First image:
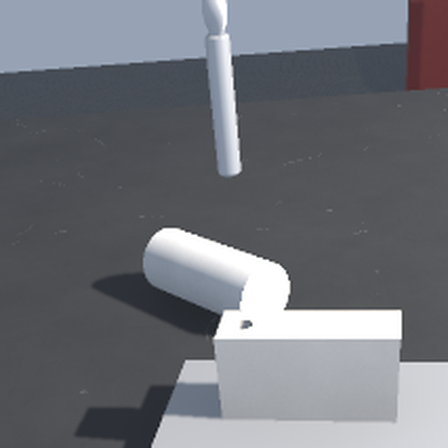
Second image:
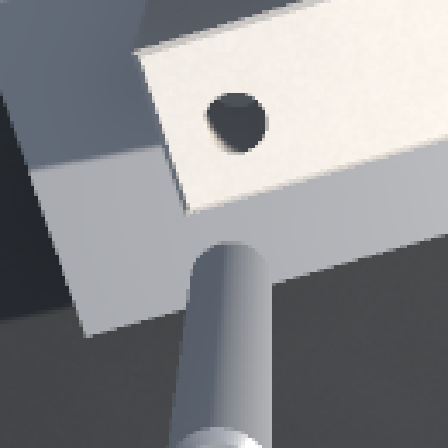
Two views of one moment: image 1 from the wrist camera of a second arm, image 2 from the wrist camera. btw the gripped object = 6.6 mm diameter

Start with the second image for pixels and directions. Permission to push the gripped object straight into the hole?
Yes. It's lined up and straight, so guide it straight in.
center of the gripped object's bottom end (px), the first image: (229, 173)
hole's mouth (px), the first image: (242, 324)
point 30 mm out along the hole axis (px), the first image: (235, 236)
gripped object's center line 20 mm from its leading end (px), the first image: (222, 100)
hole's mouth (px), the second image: (235, 123)
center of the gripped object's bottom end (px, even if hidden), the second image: (231, 278)
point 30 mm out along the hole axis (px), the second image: (232, 207)
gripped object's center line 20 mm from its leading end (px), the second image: (224, 376)
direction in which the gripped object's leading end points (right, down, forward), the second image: [0.02, -0.22, 0.97]
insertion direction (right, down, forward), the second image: [0.01, -0.23, 0.97]
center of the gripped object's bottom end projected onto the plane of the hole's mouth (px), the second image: (236, 123)
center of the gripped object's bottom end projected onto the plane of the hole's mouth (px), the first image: (242, 324)
